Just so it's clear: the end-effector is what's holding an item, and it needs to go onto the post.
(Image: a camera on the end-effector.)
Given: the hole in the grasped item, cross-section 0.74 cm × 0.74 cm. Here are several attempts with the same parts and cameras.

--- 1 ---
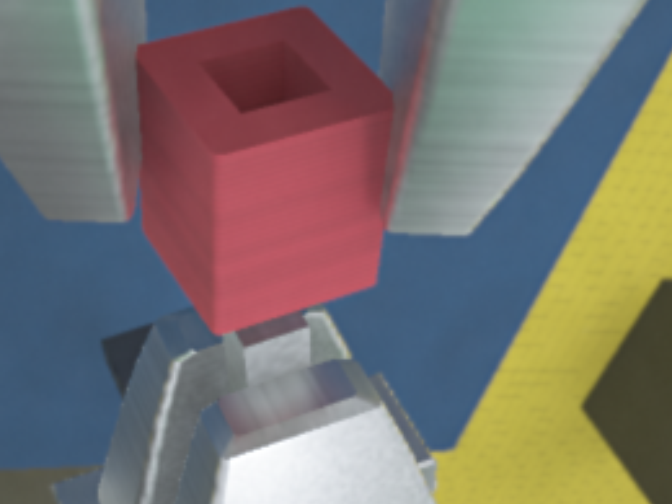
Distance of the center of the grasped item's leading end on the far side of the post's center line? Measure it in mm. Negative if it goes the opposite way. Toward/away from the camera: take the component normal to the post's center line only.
-1.5
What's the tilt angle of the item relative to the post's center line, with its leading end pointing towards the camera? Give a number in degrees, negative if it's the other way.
+2
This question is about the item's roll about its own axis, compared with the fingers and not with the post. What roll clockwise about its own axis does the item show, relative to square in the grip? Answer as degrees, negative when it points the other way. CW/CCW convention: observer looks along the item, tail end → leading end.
-28
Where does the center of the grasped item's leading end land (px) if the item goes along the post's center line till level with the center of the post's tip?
(262, 325)

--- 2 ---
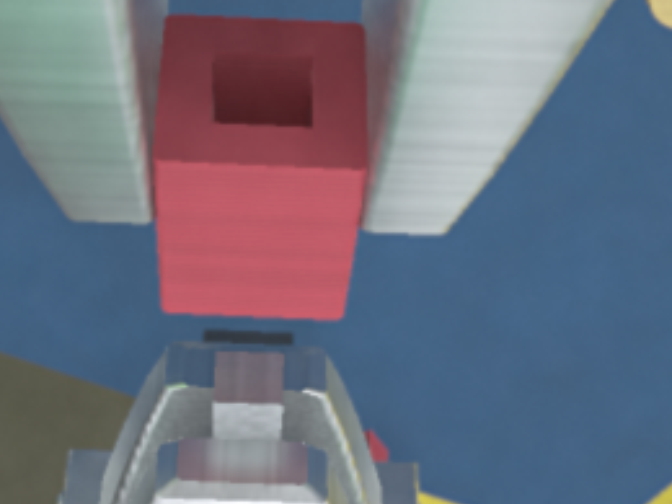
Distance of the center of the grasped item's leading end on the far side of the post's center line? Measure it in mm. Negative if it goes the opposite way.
+3.8
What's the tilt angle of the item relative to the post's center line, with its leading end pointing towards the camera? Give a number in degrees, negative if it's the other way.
-6
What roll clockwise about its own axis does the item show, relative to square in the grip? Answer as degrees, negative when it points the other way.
0
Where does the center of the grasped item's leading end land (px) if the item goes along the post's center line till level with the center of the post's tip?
(250, 348)

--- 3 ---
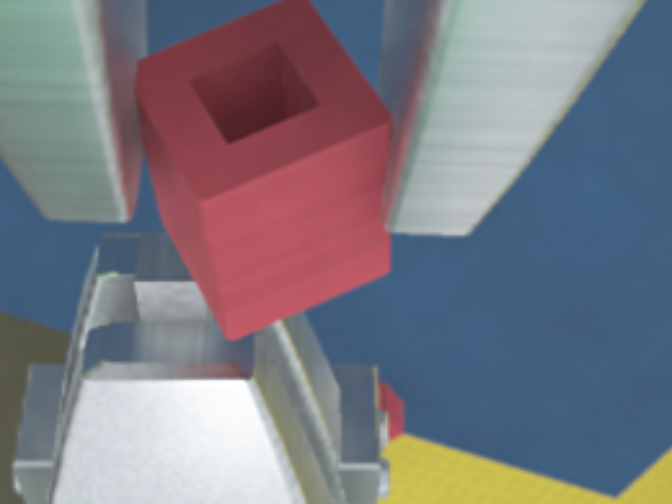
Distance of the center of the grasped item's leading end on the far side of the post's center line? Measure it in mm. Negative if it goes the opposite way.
-6.0
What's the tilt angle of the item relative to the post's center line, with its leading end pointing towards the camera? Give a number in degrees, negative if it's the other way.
-7
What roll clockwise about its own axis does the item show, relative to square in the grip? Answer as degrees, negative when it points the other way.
-26
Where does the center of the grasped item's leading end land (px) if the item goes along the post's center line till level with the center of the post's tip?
(273, 297)

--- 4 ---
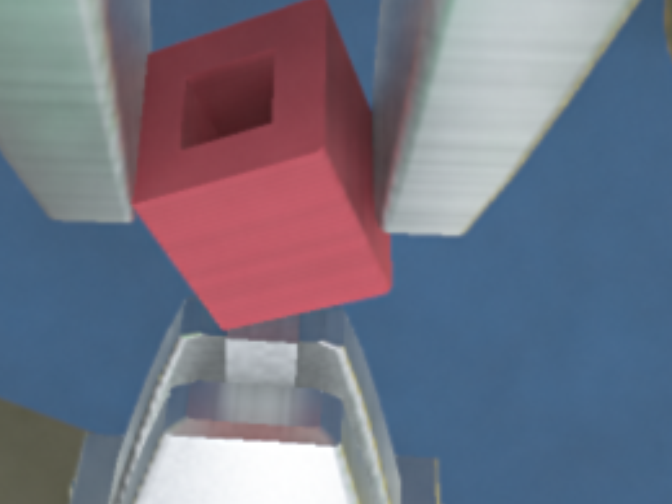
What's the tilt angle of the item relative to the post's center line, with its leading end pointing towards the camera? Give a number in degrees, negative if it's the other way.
-15
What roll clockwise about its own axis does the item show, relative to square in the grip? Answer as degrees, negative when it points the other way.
0
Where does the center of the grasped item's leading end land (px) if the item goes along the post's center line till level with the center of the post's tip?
(299, 320)

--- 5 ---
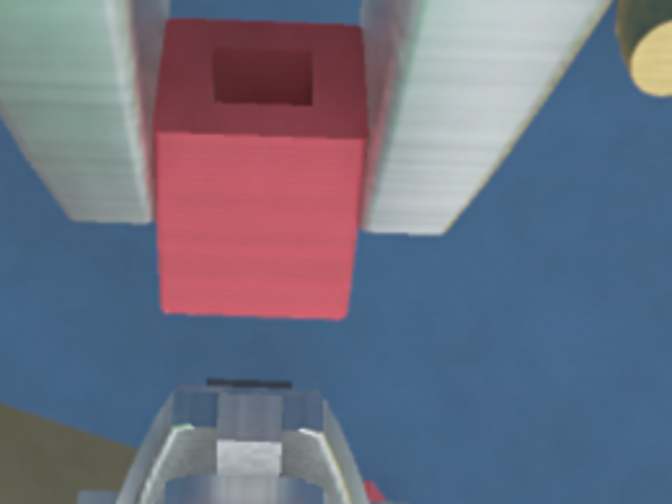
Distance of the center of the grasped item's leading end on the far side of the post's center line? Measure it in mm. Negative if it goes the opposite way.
0.0
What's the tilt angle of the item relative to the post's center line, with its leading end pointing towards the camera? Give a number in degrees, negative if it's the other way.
0
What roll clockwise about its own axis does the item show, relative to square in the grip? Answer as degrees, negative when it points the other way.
0
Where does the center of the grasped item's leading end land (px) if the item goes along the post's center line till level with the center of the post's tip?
(250, 417)

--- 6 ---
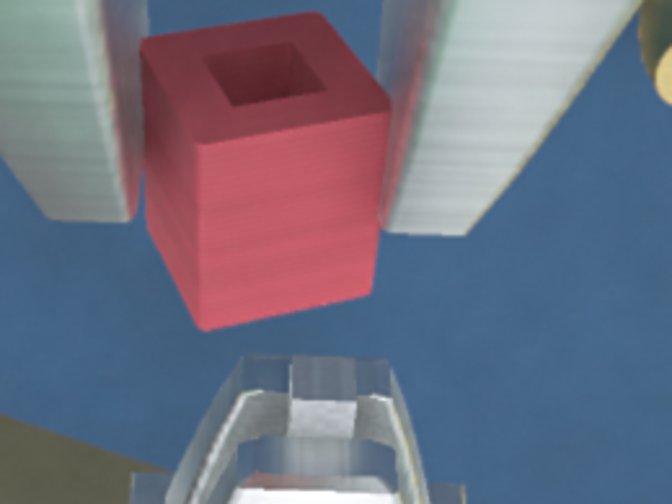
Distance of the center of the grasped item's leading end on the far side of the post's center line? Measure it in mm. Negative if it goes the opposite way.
-5.1
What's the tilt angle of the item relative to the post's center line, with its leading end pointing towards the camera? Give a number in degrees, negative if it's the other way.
0
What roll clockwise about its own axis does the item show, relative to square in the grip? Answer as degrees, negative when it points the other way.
-22
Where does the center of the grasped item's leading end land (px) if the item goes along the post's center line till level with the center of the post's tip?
(250, 408)
